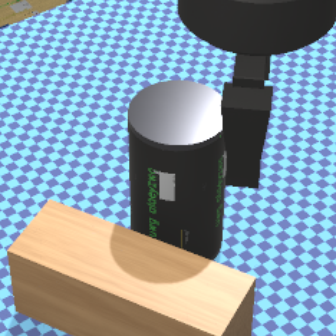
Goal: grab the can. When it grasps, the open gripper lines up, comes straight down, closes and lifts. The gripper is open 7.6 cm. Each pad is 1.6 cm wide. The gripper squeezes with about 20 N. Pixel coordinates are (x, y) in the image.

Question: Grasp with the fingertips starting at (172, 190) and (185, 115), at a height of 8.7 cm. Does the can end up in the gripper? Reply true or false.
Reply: true
